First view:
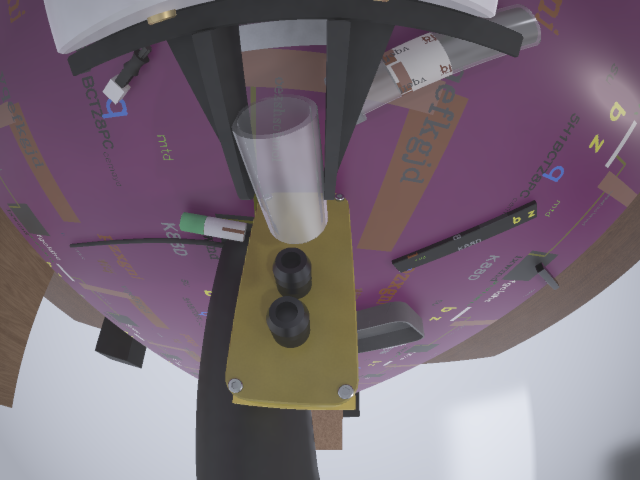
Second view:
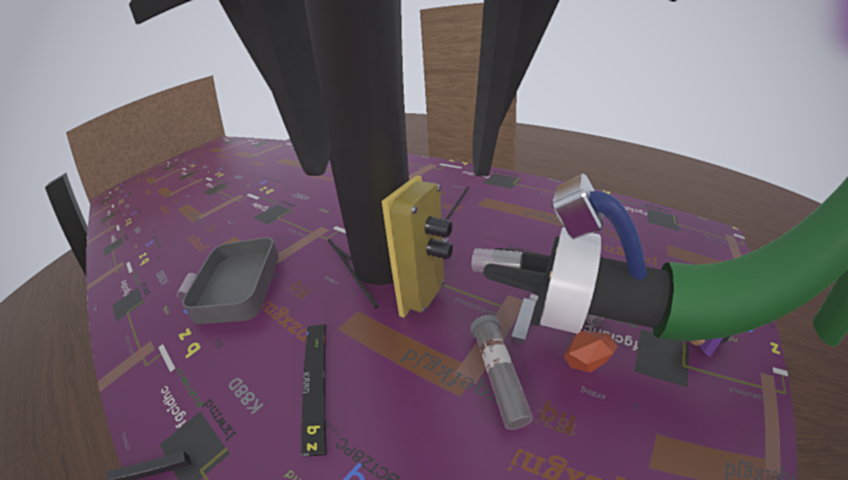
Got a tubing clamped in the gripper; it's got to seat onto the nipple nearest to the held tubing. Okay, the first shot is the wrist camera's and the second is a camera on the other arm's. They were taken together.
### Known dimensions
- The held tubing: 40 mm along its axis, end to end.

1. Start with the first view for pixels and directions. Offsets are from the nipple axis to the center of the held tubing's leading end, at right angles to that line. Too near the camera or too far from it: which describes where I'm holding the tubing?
Too near the camera.

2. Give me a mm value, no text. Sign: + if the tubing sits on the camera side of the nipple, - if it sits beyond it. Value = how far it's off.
0.8

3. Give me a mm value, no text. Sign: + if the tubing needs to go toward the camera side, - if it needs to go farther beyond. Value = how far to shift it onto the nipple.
-0.8

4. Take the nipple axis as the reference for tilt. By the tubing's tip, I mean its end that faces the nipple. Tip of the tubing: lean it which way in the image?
Left

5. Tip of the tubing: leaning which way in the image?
Right

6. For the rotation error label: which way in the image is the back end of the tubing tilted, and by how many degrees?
Left, 6°

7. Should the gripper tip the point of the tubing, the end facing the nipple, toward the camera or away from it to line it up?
Toward the camera

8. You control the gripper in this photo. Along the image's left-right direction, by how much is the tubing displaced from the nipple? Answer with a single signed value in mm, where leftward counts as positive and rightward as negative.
-4.0 mm

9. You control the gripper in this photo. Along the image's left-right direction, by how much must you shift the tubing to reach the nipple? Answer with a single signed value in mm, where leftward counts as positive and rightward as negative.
+4.0 mm

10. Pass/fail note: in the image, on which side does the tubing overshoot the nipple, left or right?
Right
